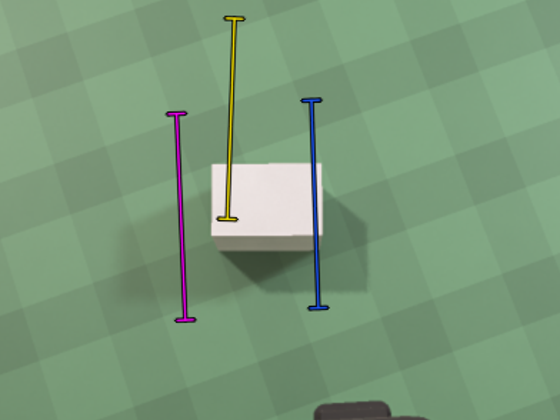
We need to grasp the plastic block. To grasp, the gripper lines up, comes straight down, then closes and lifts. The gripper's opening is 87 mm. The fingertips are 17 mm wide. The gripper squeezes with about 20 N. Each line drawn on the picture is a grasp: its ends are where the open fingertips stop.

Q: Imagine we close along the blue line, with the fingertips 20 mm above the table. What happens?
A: It's held firmly, and lifts cleanly.
